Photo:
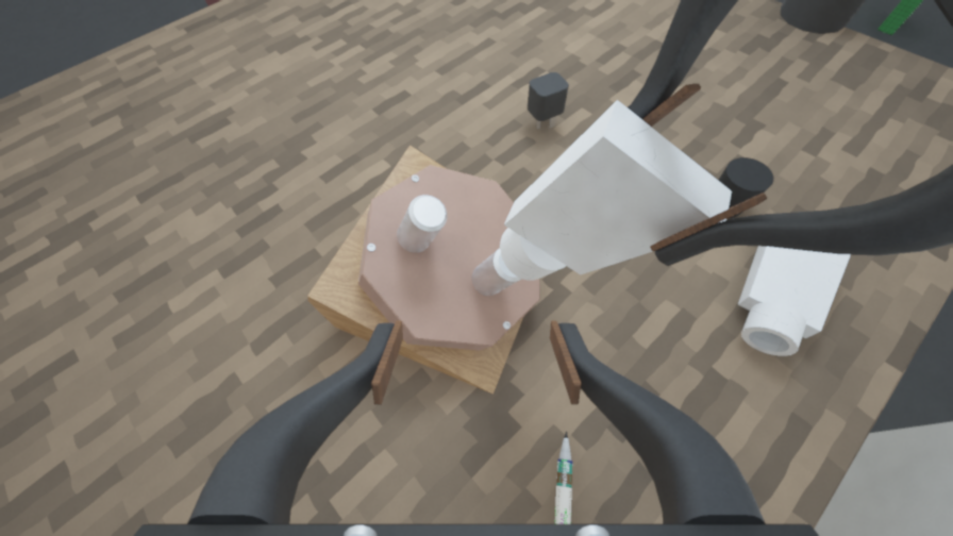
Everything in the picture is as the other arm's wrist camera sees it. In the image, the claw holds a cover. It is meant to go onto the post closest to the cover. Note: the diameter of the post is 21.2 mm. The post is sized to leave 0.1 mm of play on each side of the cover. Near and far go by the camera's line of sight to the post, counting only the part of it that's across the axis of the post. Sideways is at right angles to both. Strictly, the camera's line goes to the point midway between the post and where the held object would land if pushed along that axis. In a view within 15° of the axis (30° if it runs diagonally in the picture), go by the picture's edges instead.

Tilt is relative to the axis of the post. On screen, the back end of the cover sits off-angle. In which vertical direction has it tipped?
Down
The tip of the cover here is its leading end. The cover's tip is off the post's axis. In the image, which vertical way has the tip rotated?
Up
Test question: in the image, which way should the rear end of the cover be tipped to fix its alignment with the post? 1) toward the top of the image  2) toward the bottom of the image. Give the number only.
1
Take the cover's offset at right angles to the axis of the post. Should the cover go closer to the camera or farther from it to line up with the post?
Farther
